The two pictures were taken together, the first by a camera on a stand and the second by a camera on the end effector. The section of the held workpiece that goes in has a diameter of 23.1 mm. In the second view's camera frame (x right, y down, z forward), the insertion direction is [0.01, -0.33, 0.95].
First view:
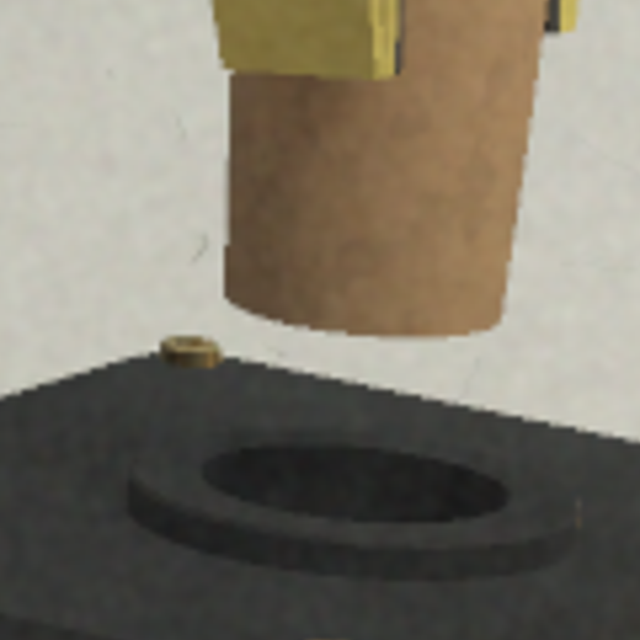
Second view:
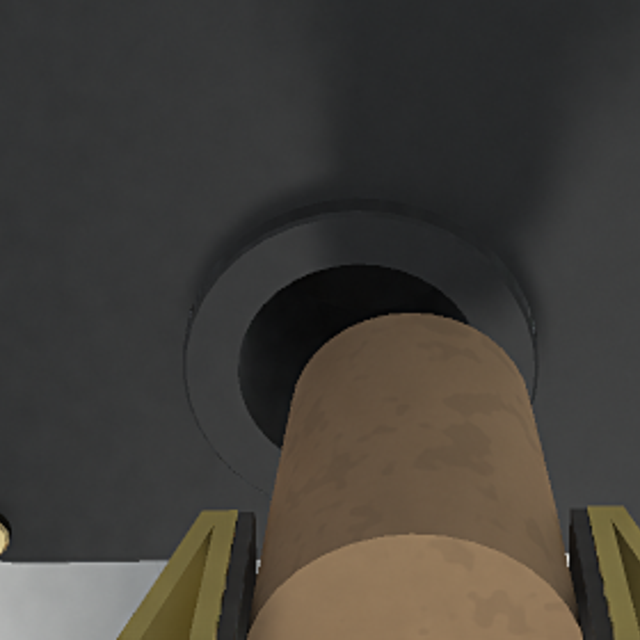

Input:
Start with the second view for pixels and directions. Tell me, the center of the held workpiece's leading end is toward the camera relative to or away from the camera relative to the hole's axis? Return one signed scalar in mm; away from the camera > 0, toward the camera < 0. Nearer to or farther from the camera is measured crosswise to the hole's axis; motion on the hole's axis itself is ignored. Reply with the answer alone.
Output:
-3.3

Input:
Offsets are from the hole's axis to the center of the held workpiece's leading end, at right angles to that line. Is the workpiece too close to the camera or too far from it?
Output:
Too close
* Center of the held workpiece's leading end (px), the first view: (363, 305)
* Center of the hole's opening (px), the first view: (355, 483)
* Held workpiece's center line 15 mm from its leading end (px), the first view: (380, 110)
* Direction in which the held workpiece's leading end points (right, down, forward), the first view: [-0.09, 1.00, 0.03]
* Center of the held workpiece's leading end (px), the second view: (410, 418)
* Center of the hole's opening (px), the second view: (360, 372)
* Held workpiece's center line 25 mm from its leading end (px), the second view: (414, 616)
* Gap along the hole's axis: 12.2 mm
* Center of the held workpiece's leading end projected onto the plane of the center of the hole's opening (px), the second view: (409, 343)
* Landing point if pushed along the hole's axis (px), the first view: (349, 464)

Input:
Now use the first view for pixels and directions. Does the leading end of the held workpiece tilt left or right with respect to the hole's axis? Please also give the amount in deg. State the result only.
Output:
0°
